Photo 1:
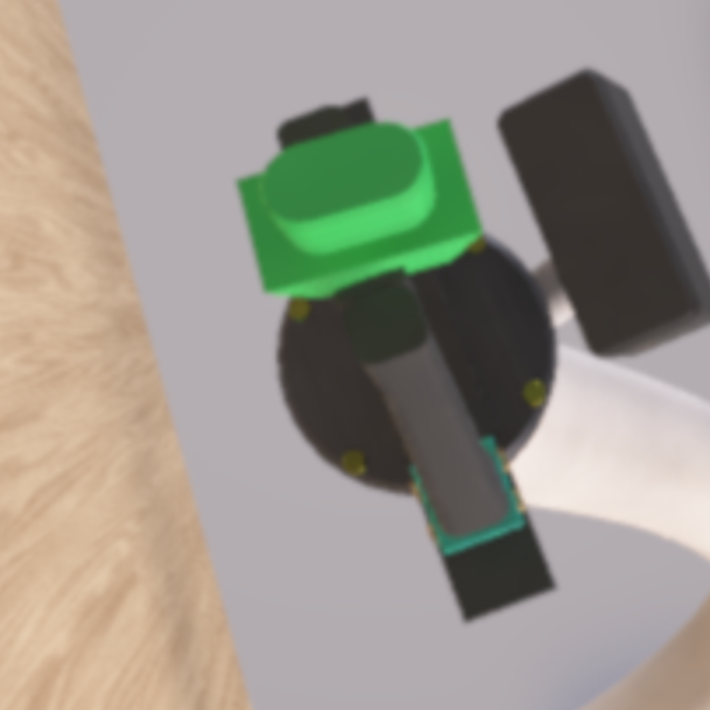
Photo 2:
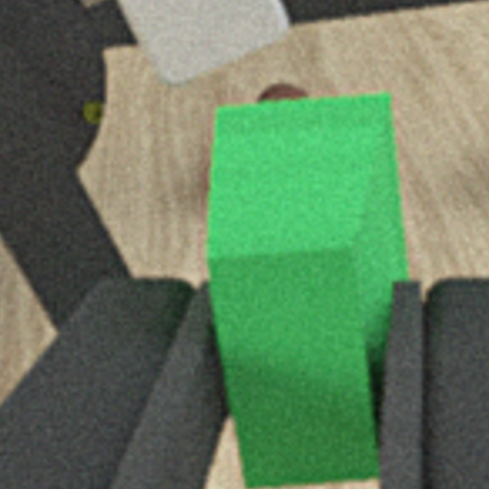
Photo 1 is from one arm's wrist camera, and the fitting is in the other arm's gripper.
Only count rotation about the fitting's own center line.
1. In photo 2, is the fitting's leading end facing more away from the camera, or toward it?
Away
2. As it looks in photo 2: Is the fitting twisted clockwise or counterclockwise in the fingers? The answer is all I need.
Counterclockwise
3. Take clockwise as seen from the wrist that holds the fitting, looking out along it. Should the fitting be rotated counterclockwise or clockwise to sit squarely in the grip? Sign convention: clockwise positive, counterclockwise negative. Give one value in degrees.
5.0
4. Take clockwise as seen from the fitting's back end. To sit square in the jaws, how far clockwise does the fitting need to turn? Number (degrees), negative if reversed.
5.0
